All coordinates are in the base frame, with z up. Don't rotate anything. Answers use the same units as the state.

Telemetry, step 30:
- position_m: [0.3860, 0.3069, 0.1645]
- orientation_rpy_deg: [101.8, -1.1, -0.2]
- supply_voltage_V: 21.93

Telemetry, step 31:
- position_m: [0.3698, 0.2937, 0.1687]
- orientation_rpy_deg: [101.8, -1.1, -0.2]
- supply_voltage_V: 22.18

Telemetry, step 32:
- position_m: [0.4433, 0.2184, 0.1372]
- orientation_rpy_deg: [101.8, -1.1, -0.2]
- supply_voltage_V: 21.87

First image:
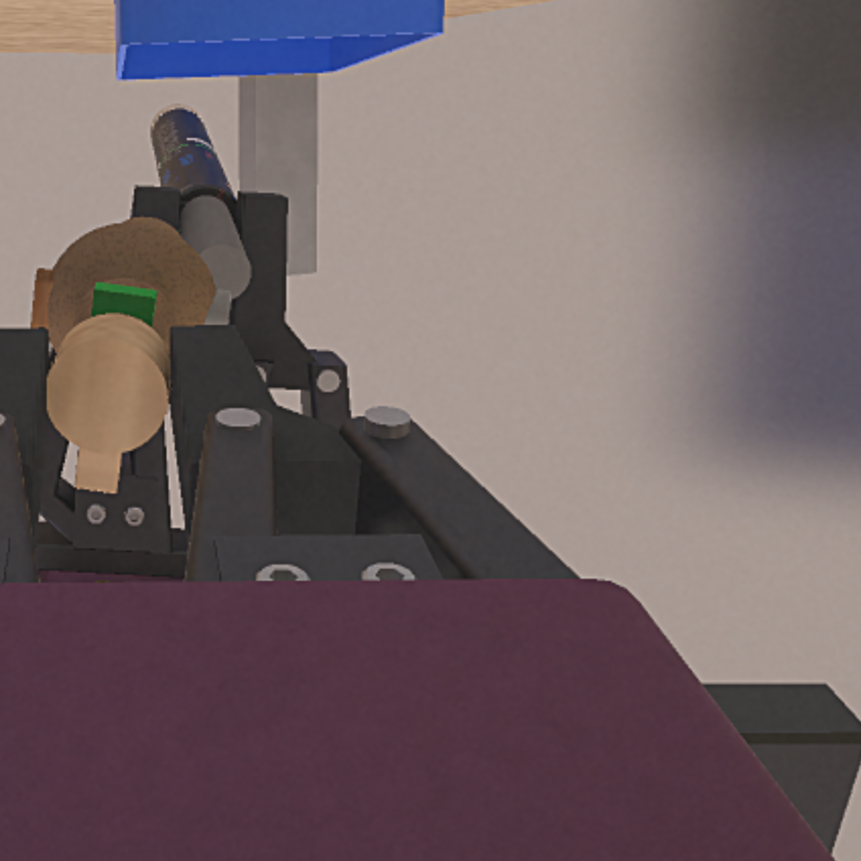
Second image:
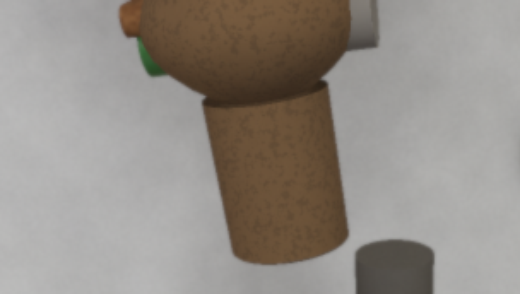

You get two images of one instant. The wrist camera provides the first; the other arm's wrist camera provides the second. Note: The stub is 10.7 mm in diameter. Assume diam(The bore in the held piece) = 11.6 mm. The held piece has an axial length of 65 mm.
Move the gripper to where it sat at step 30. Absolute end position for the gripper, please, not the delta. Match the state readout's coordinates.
[0.3860, 0.3069, 0.1645]
